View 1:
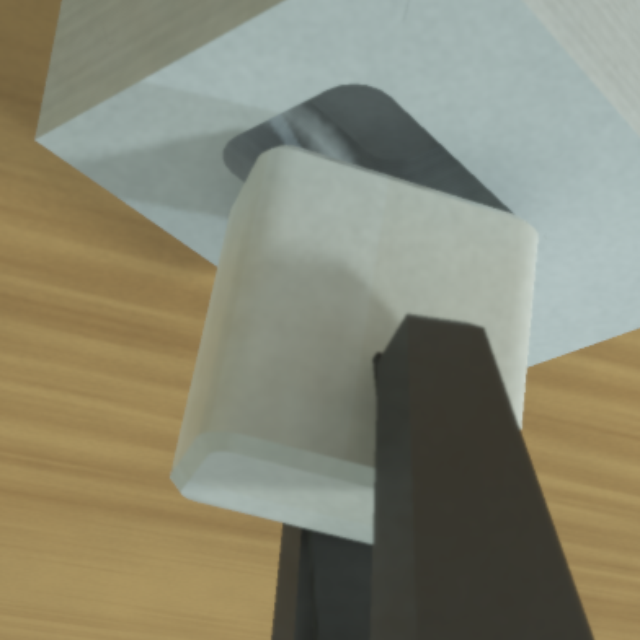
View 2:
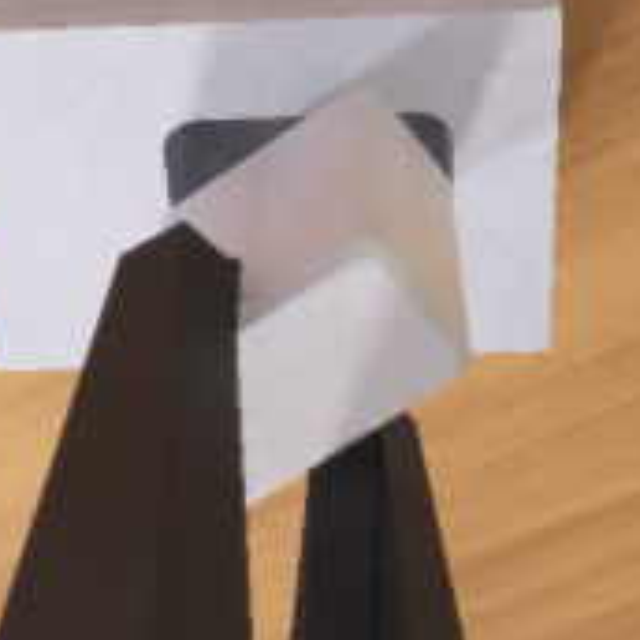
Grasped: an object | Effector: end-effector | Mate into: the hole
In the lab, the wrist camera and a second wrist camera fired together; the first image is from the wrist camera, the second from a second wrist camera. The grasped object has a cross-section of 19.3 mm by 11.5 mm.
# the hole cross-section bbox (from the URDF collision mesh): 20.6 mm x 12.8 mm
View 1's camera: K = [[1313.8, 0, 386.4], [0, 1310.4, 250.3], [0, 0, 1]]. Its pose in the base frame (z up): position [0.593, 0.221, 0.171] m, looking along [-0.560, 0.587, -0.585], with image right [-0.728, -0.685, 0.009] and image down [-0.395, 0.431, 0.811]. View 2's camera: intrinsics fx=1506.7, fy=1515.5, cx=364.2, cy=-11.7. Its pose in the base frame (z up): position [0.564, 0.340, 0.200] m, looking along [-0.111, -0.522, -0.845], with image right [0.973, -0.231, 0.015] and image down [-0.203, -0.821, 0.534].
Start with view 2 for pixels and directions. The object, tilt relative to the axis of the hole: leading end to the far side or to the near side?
Far side

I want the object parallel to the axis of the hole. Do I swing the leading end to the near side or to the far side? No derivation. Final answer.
Near side

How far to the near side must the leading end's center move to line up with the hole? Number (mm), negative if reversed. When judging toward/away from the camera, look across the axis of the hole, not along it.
0.2

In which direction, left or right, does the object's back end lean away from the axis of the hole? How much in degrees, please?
Left, 1 deg

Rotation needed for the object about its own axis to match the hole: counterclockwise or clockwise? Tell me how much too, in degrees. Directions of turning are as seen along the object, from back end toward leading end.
Clockwise, 34 deg

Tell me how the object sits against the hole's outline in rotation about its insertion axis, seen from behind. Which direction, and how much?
Counterclockwise, 34 degrees

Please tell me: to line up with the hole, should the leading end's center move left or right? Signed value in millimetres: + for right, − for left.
0.4

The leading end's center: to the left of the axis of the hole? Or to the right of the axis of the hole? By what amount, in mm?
Left, 0.4 mm
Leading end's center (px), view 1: (383, 215)
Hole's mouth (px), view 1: (377, 195)
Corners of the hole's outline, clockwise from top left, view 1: (204, 151), (363, 71), (536, 234), (388, 294)
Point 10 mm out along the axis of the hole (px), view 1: (378, 318)
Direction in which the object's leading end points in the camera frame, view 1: [0.13, -0.86, 0.50]
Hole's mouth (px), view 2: (311, 187)
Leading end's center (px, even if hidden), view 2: (305, 204)
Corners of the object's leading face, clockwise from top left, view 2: (165, 220), (363, 87), (445, 187), (250, 313)
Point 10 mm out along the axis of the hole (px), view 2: (308, 285)
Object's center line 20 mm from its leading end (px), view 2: (296, 379)
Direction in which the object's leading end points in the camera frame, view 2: [-0.01, -0.38, 0.92]
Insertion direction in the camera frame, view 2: [-0.01, -0.53, 0.85]
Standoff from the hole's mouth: 1.6 mm
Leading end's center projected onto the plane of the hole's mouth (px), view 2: (305, 189)
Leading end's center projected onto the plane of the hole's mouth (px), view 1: (382, 197)
